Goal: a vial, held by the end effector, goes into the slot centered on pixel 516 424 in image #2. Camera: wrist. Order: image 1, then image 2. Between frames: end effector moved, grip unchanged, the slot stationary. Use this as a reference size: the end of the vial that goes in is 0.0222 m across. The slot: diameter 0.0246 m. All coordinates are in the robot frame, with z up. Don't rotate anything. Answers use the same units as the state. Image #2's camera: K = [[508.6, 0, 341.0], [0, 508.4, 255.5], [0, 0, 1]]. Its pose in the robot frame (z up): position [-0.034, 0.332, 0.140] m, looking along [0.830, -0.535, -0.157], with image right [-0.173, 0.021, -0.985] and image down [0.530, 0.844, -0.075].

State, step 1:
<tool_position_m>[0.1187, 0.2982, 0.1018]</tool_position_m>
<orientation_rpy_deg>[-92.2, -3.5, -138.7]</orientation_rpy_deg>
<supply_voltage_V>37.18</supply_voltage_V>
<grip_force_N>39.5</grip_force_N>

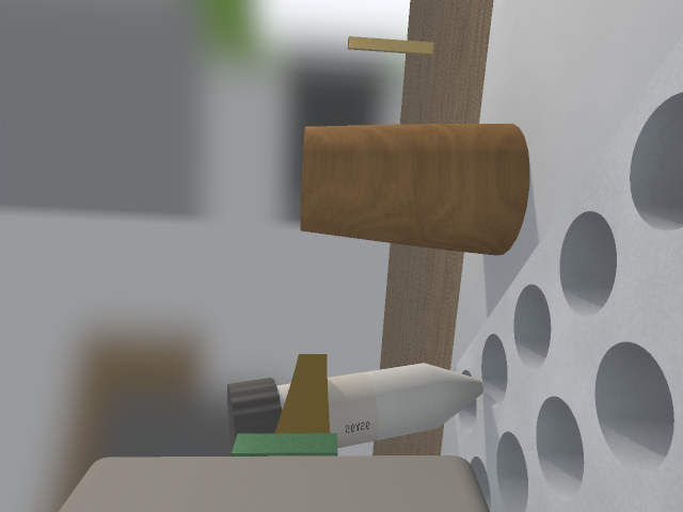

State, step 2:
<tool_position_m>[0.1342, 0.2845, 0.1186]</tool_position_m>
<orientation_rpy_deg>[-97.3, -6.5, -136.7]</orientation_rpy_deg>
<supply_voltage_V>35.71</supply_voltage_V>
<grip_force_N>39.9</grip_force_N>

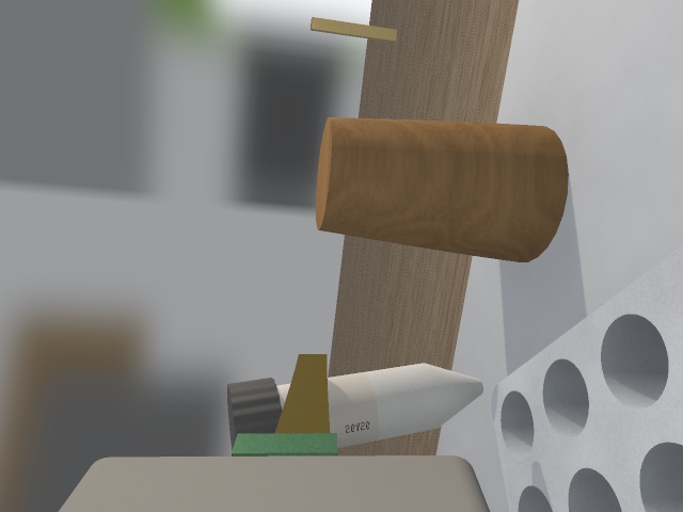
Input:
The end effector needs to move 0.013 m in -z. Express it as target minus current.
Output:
[0.0000, 0.0000, -0.0130]
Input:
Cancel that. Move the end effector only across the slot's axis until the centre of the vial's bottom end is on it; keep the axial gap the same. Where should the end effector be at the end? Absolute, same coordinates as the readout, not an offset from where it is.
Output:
[0.1464, 0.2944, 0.1186]
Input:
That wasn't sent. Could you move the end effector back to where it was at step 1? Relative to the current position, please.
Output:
[-0.0155, 0.0137, -0.0168]
